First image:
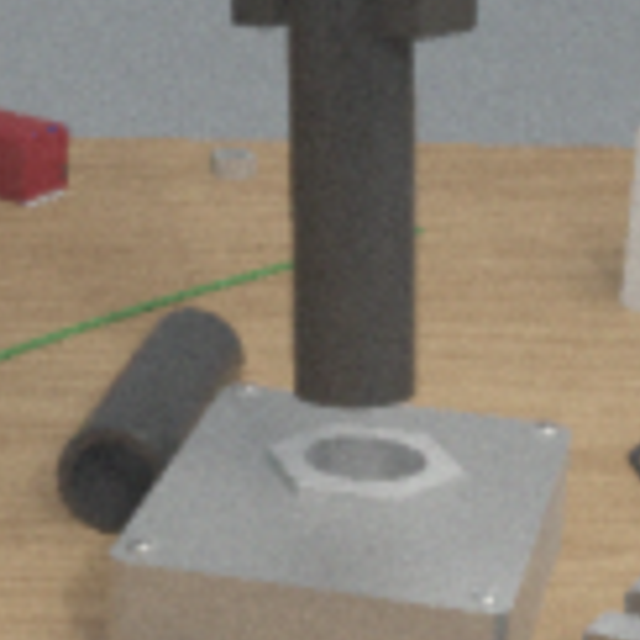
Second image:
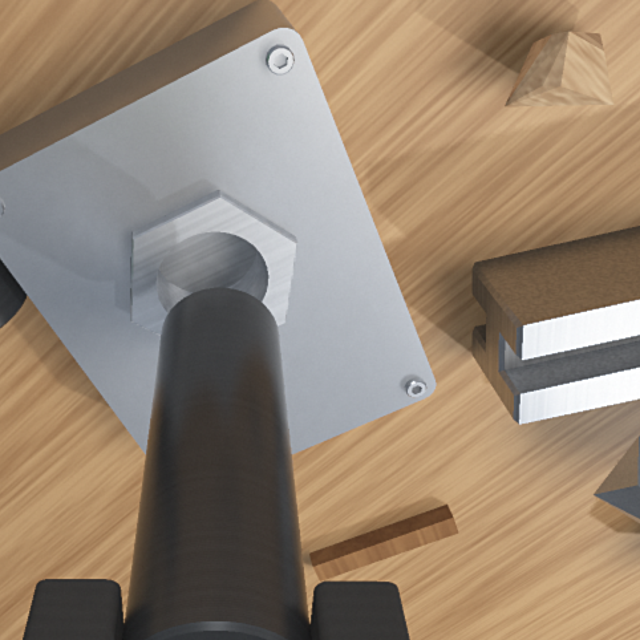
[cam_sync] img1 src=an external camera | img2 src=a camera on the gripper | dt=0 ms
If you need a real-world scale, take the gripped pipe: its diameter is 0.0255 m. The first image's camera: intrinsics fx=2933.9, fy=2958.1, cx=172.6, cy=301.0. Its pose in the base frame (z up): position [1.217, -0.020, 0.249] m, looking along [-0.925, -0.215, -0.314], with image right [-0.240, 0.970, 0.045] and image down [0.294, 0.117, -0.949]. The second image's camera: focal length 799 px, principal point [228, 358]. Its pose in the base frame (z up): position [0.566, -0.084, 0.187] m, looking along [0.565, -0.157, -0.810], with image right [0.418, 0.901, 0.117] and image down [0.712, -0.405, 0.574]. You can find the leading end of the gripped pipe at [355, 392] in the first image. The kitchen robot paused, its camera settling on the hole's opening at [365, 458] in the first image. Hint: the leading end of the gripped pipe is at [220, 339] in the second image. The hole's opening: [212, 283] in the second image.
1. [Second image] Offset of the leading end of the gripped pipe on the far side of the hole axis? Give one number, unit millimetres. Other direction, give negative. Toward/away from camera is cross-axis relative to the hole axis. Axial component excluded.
5.0
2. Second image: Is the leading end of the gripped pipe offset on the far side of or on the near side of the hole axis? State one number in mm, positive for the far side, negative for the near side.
5.0
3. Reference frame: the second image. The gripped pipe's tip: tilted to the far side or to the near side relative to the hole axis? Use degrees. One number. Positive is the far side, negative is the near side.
2.7
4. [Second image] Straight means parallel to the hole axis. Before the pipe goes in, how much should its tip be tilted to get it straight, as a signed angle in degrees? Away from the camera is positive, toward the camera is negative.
-2.7°
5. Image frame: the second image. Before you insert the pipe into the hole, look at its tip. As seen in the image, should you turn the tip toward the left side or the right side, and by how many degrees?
The left side, 6.2 degrees
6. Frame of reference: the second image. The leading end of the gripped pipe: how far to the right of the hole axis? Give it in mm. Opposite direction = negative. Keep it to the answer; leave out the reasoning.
-0.9
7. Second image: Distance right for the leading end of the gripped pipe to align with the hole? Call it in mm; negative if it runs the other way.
0.9
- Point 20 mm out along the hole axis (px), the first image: [371, 366]
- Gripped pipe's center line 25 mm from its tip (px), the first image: [353, 272]
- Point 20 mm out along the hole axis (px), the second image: [222, 331]
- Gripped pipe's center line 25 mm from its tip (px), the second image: [219, 410]
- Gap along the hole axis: 15.7 mm
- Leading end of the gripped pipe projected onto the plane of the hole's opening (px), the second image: [212, 302]
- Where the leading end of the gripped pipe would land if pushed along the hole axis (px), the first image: [350, 464]
